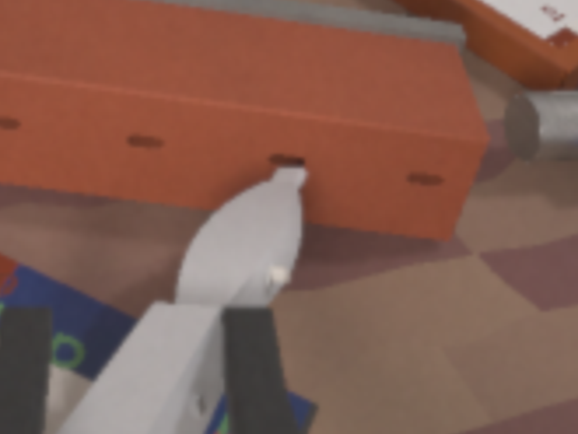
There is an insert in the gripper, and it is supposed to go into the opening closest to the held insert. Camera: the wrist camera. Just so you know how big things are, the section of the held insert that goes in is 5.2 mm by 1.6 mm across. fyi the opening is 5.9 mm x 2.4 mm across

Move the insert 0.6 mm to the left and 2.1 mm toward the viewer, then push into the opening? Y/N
No. That move goes the wrong way. Swing the insert's back end 24.9 degrees to the right and 9.2 degrees away from the viewer, pivoting on its tip. Roll it 29.8 degrees clockwise, as seen from its back end. Move the insert 0.6 mm to the left and 2.1 mm away from the viewer. Then slide it straight in.
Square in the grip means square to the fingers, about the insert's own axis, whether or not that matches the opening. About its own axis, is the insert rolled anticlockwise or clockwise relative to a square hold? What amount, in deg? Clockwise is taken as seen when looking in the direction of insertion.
Can't tell exactly from this view: somewhere between 4.0 degrees anticlockwise and 38.0 degrees anticlockwise. A closer look or another angle would help.
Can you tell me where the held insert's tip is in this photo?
(292, 172)
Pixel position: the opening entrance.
(286, 161)
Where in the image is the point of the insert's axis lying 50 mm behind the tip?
(159, 391)
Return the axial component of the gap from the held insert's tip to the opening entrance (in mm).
5.0 mm
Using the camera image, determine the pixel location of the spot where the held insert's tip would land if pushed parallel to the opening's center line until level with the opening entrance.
(288, 151)
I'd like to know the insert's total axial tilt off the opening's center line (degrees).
26.4 degrees
